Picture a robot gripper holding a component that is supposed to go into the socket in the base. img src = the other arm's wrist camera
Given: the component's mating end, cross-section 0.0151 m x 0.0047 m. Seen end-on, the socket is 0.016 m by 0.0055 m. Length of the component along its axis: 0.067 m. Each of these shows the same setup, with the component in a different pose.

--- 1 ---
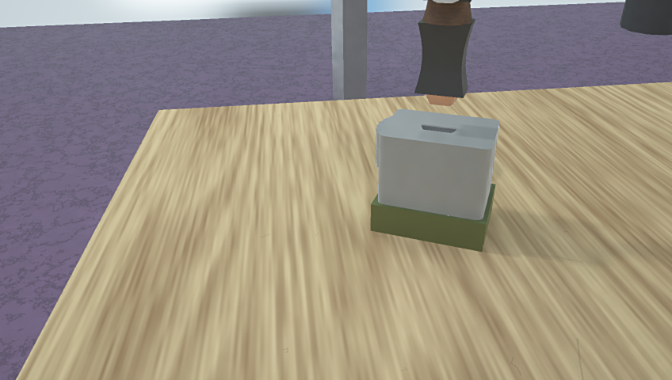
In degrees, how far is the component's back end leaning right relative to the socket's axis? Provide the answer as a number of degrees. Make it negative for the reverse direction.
0
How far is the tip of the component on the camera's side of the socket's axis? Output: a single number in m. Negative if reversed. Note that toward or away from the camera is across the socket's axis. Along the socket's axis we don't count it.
0.000
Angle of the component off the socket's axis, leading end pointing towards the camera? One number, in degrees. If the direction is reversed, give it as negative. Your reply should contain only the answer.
0
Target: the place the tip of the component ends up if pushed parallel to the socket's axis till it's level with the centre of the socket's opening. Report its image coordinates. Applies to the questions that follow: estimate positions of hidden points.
(438, 128)
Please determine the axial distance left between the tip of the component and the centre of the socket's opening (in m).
0.012

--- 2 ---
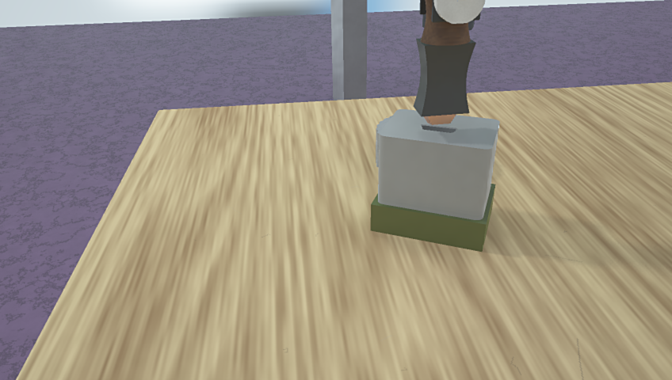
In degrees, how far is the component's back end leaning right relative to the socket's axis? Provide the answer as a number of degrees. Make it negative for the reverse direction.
-1
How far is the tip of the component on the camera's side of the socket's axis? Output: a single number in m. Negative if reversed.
+0.005
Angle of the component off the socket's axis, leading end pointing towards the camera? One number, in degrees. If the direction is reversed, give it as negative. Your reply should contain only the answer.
+1
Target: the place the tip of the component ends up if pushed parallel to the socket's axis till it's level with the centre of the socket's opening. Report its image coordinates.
(439, 132)
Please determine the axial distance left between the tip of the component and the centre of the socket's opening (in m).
0.005

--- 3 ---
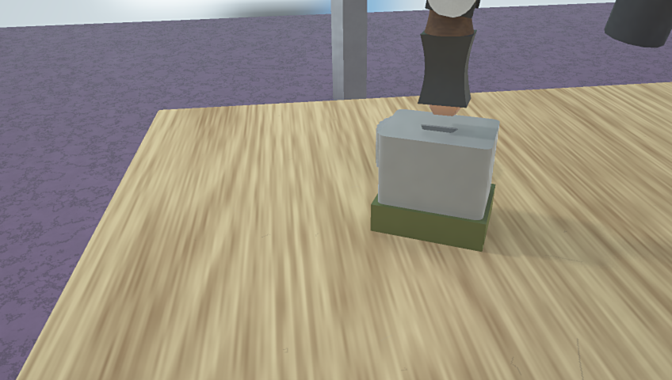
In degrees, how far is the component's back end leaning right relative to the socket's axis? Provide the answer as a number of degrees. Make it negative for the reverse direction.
-1
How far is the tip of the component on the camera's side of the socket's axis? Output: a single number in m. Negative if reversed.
0.000
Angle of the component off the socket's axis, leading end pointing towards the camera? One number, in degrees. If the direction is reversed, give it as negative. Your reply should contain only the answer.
+1
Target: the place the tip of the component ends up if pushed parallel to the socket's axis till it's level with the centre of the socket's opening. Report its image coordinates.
(442, 128)
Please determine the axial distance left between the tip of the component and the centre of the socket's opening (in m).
0.007

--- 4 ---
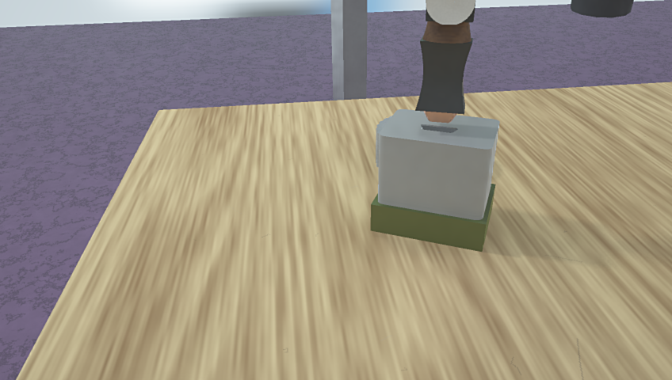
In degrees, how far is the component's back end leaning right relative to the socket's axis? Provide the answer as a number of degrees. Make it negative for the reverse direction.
0
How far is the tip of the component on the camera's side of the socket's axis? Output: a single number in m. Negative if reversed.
0.000
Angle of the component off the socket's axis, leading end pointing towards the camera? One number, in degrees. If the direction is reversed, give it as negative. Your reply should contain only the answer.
+4
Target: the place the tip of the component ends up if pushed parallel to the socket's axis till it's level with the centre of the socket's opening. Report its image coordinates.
(438, 128)
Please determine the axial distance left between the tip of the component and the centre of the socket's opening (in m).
0.004

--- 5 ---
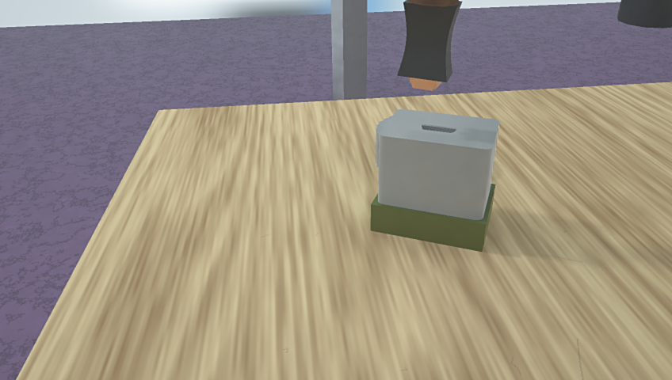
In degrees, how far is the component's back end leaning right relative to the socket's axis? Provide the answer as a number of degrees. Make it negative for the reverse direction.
+3
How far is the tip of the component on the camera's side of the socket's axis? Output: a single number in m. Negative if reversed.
+0.003
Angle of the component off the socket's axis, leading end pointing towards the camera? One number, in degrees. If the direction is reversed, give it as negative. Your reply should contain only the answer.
-1
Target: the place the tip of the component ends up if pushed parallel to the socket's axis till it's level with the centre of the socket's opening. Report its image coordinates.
(420, 130)
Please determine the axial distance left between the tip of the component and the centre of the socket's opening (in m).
0.020

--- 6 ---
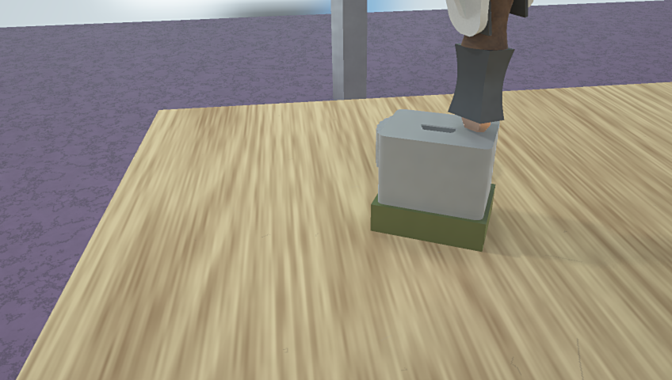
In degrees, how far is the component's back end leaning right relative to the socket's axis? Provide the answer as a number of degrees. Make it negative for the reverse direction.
+1
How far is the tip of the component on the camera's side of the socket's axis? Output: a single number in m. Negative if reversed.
+0.002
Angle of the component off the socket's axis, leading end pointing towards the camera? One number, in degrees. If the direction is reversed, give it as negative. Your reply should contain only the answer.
+6
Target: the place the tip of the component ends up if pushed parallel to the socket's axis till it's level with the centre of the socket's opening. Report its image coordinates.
(473, 132)
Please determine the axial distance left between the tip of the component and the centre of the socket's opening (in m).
0.002

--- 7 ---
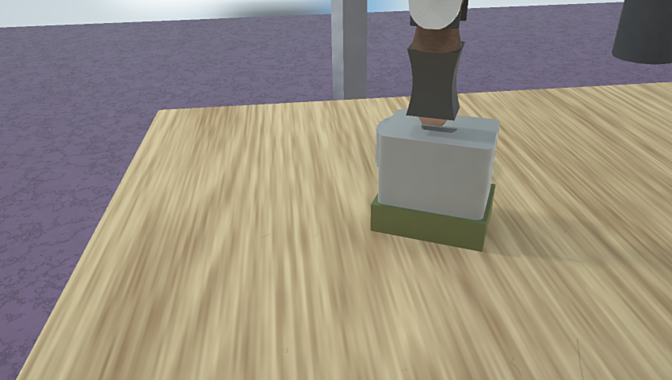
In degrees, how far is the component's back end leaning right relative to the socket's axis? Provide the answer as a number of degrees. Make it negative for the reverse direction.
-1
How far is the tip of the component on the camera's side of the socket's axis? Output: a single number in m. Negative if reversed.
+0.002
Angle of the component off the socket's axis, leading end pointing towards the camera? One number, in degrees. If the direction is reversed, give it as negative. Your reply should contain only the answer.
-5
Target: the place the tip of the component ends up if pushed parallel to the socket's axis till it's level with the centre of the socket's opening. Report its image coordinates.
(431, 130)
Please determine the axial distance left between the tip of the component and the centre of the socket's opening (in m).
0.003

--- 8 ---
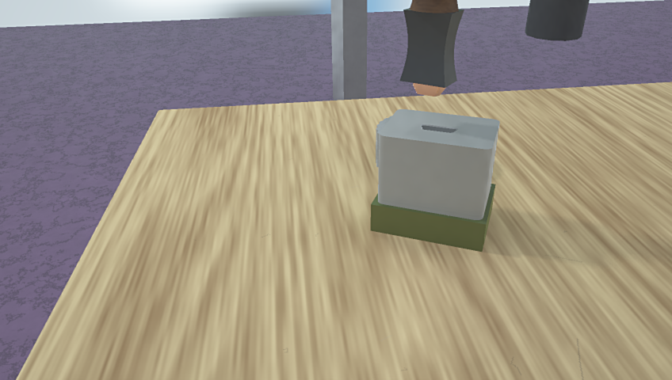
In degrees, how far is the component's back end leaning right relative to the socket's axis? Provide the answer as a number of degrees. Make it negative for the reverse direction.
0
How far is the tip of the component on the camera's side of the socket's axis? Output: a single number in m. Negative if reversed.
-0.001
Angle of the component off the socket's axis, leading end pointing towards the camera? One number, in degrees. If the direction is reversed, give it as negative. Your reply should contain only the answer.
+3
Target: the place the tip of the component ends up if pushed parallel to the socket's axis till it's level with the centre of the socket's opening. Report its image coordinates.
(425, 127)
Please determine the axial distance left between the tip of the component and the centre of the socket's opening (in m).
0.016
